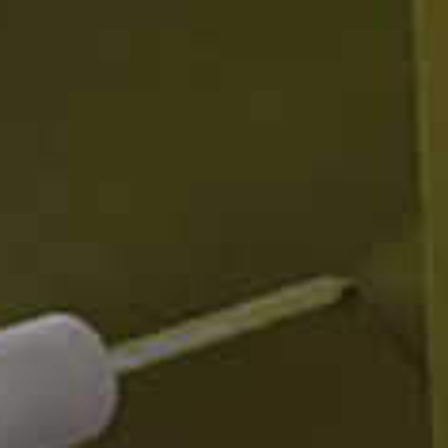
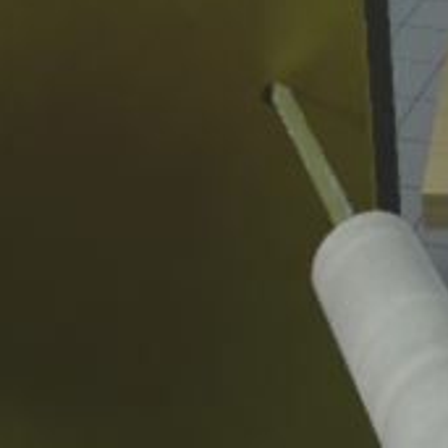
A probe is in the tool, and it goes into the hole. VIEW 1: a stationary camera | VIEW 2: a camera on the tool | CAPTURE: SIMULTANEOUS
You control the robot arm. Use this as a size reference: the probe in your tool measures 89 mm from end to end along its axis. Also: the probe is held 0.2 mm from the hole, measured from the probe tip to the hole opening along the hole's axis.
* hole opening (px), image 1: (348, 297)
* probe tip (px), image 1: (349, 281)
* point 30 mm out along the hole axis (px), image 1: (24, 376)
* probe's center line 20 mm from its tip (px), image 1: (188, 336)
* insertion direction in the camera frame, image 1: [0.78, -0.06, 0.62]
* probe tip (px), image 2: (275, 83)
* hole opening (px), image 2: (273, 94)
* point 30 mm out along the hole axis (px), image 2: (252, 278)
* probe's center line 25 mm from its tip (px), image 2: (337, 206)
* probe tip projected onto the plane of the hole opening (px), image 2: (275, 82)
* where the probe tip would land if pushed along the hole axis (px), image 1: (351, 281)

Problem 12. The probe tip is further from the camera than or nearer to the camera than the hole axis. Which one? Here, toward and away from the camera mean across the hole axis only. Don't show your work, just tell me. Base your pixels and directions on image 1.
nearer

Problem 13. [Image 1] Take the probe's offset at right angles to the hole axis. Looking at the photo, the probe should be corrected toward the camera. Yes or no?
No

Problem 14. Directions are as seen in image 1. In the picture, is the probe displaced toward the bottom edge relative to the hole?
No

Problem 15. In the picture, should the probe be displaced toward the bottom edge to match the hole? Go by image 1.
Yes

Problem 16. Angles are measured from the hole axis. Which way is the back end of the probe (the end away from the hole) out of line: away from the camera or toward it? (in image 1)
Toward it

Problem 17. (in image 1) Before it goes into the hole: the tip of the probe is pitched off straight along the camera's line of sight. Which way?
Away from the lens
